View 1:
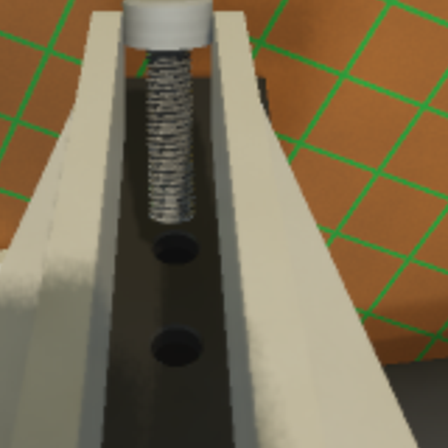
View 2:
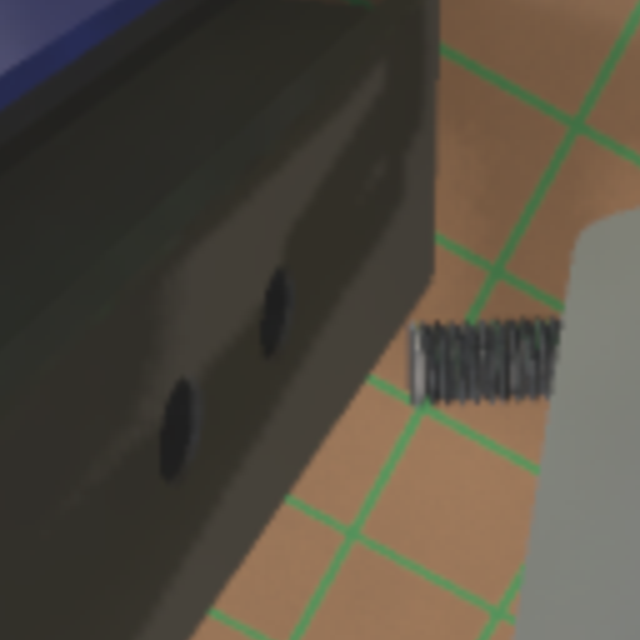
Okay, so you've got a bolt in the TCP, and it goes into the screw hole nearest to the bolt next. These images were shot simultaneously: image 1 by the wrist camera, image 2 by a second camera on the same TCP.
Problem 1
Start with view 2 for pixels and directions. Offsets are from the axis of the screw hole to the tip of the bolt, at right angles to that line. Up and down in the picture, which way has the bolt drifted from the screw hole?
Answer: Down
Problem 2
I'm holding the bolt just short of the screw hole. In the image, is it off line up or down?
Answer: down
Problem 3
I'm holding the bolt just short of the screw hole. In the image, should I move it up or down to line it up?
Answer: up
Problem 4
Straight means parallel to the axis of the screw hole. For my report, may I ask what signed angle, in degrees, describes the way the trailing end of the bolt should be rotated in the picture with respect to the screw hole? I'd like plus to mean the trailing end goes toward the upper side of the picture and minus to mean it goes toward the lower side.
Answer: -10°
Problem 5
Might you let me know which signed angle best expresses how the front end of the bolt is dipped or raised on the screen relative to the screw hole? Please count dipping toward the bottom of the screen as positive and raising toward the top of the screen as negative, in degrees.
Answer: +10°
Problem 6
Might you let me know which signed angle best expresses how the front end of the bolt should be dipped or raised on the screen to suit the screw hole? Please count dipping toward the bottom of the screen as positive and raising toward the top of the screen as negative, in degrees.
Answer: -10°
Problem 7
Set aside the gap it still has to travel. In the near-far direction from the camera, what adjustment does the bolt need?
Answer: Move it farther from the camera.
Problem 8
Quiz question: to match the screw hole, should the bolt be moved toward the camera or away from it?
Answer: Away from it
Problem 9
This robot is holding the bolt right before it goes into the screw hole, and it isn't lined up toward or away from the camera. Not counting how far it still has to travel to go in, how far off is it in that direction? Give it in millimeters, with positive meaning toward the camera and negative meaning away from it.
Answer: +6 mm
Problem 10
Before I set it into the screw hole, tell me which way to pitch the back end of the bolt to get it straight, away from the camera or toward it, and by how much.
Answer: Toward the camera by 19°
